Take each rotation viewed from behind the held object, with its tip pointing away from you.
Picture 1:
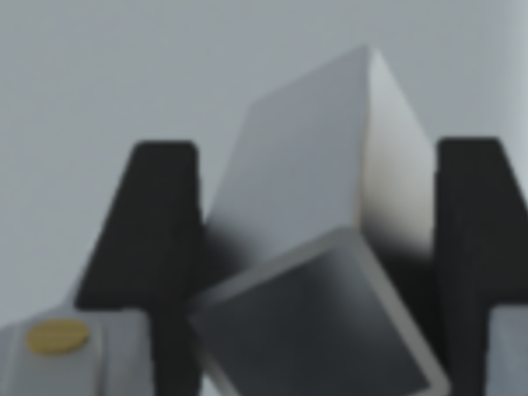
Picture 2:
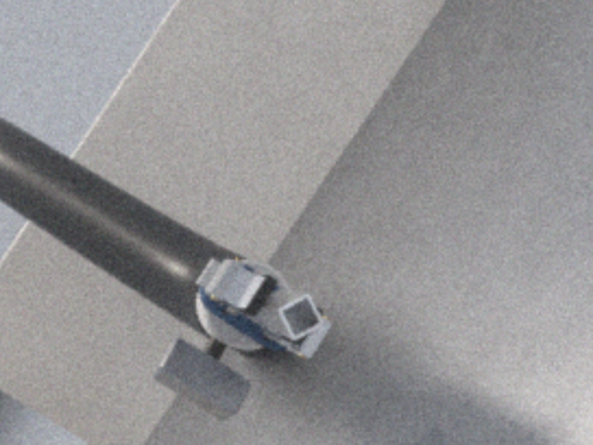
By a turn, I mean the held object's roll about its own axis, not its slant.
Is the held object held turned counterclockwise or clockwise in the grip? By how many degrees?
counterclockwise, 29 deg
